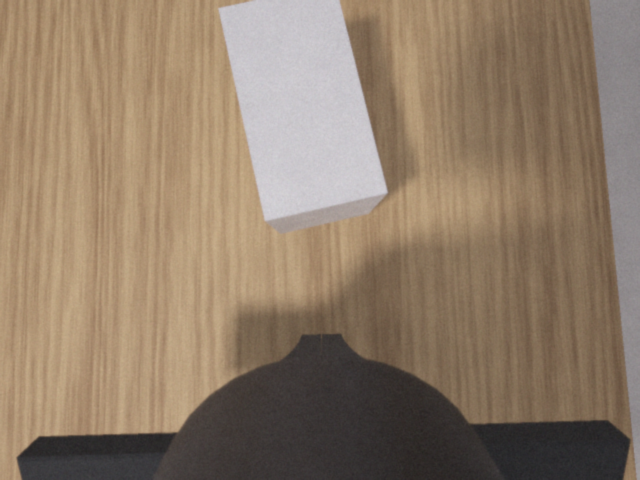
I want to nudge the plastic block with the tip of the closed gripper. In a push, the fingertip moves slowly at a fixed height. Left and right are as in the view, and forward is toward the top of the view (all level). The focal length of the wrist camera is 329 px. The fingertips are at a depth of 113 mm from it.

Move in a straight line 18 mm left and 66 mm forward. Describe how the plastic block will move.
It slides, and turns clockwise by about 25° (seen from above).
